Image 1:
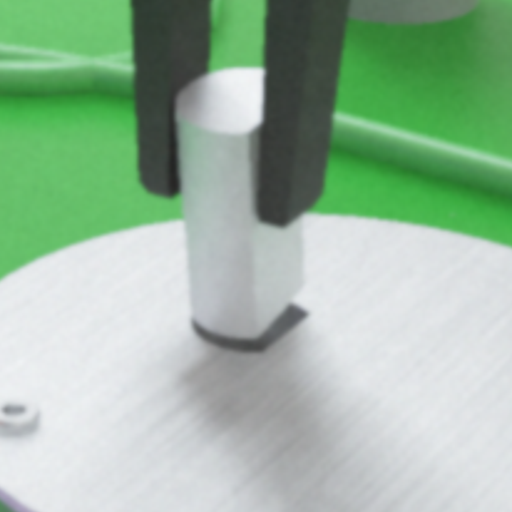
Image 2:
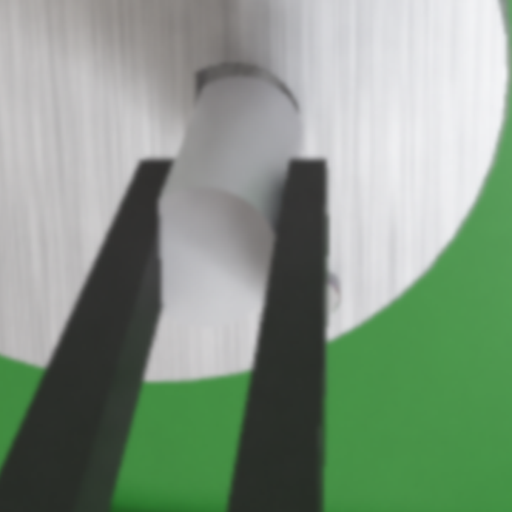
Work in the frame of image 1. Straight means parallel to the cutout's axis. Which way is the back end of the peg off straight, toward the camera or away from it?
Toward the camera, by 8°.
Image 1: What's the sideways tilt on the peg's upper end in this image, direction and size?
Left, 5°
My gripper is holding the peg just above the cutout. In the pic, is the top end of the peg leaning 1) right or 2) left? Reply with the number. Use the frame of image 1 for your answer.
2
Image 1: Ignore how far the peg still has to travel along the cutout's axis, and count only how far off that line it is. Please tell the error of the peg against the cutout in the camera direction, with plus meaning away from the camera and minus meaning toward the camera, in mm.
+1.0 mm
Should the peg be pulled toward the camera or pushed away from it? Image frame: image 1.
pulled
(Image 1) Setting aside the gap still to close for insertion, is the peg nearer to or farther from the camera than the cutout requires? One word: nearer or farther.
farther
